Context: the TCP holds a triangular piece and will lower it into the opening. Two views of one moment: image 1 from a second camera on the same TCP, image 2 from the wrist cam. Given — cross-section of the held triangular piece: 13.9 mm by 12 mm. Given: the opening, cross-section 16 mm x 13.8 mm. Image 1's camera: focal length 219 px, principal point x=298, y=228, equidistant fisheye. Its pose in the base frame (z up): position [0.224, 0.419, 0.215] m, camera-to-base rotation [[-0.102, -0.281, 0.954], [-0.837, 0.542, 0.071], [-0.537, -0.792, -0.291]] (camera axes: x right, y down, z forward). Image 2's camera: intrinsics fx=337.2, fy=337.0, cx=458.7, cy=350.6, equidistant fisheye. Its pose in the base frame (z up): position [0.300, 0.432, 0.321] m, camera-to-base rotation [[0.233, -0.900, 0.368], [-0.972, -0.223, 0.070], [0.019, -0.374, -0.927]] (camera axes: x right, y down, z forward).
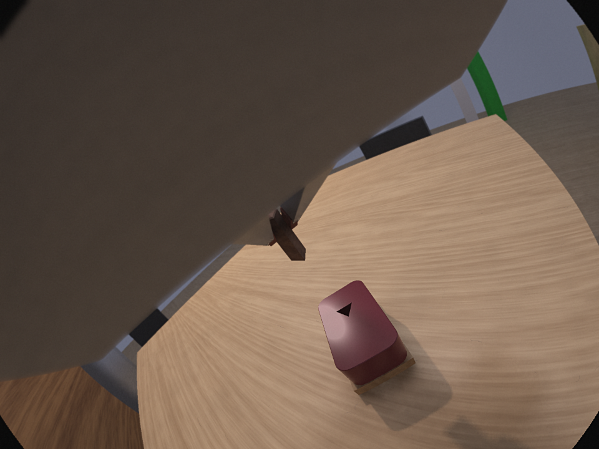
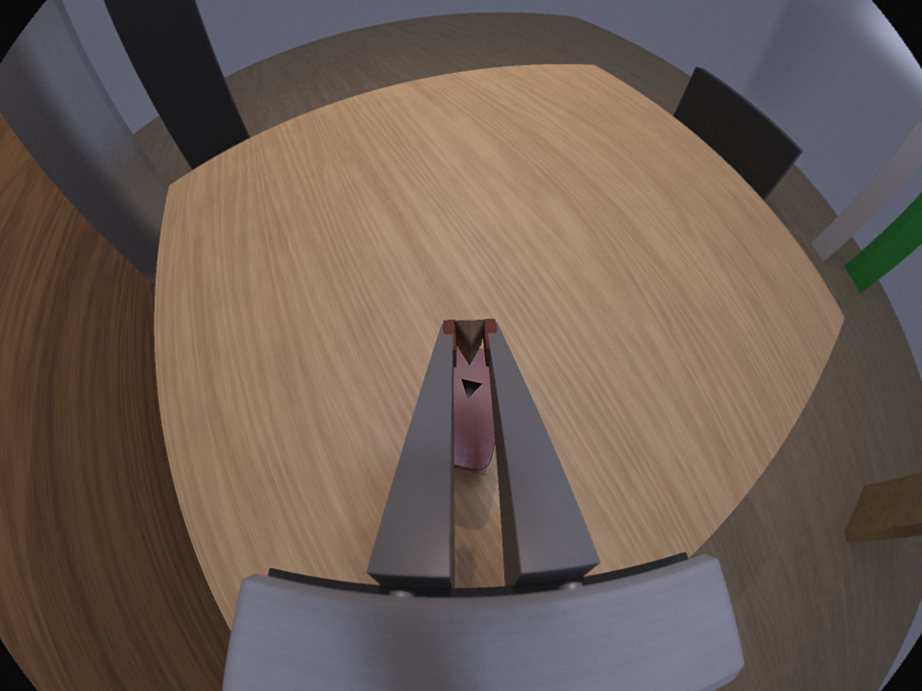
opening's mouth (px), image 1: x=345, y=310
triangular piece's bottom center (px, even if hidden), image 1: x=301, y=257
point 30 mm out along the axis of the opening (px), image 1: x=329, y=287
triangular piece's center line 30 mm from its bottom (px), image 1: x=277, y=226
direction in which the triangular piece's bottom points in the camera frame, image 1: [0.52, 0.75, 0.41]
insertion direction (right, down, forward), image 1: [0.54, 0.79, 0.29]
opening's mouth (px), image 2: x=470, y=387
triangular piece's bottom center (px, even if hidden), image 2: x=469, y=351
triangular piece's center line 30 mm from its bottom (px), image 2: x=470, y=334
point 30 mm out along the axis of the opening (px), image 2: x=472, y=374
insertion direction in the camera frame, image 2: [-0.02, 0.37, 0.93]
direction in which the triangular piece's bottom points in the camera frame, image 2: [0.02, 0.26, 0.97]
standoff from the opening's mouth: 64.5 mm
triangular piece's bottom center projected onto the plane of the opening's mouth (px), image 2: x=465, y=385
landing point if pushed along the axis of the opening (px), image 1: x=341, y=312
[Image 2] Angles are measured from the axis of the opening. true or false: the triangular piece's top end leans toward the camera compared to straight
true
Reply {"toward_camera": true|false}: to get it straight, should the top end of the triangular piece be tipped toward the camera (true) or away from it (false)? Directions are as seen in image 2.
{"toward_camera": false}
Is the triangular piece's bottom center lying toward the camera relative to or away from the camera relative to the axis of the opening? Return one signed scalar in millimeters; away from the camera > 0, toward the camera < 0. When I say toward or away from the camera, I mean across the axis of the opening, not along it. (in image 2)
0.9
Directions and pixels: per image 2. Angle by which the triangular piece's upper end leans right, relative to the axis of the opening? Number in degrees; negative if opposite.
-1
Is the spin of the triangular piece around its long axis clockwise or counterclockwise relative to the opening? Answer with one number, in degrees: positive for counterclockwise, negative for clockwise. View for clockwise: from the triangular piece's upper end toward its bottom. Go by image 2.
15
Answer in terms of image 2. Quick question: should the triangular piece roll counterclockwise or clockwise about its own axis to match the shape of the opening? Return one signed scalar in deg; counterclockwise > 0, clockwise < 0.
-15
